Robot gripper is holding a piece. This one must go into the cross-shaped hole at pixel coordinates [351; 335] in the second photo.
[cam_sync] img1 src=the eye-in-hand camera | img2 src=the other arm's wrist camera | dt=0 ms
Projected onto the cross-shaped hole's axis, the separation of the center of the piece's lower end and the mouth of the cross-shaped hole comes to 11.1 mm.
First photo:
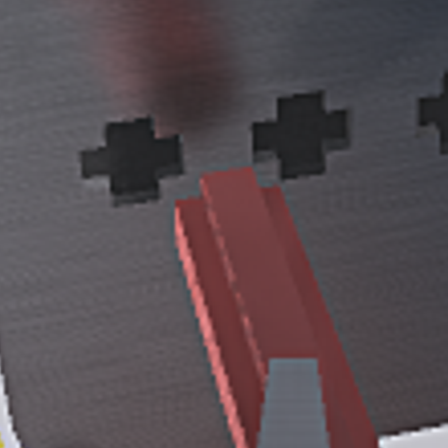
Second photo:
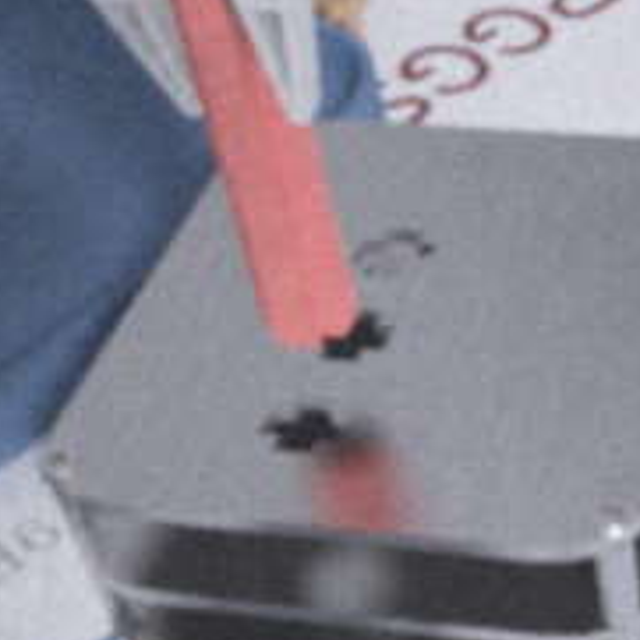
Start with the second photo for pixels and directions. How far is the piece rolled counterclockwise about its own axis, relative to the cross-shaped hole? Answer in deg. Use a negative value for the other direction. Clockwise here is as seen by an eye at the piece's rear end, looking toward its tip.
-1
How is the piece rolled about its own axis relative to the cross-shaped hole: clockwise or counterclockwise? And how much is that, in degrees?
1° clockwise
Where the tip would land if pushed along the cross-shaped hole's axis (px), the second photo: (329, 384)
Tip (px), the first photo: (227, 213)
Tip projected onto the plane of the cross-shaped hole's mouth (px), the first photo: (208, 155)
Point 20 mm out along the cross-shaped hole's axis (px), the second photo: (320, 216)
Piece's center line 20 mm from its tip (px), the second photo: (278, 193)
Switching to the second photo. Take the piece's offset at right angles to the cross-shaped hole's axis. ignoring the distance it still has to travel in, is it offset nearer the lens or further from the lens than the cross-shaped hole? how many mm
nearer the lens, 10.0 mm
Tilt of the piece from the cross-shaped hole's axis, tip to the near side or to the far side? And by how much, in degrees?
0°
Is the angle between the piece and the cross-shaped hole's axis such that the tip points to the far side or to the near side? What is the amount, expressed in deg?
0°
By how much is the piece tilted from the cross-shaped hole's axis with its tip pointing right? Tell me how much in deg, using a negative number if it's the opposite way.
0
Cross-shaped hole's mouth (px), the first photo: (301, 136)
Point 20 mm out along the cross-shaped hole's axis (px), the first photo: (347, 241)
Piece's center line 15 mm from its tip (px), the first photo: (257, 301)
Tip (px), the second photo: (312, 320)
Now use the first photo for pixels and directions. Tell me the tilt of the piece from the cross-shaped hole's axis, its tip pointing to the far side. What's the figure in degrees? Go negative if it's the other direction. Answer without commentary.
0
